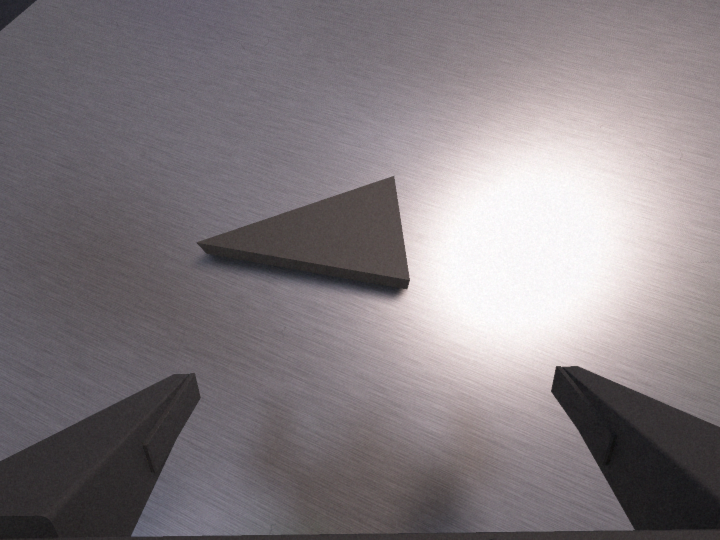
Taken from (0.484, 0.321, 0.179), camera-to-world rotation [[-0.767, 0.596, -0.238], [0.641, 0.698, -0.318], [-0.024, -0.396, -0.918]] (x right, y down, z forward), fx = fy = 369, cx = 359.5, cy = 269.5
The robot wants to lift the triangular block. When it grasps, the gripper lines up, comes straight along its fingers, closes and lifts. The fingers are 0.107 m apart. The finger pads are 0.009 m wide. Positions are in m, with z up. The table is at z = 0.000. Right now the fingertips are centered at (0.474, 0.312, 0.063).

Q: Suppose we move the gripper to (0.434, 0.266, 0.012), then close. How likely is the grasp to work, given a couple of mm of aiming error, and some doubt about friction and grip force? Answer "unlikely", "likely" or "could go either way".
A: could go either way

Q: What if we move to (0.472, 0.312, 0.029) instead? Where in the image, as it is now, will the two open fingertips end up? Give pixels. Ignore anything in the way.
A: (239, 391) and (515, 386)

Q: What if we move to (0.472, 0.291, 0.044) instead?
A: (195, 342) and (486, 336)
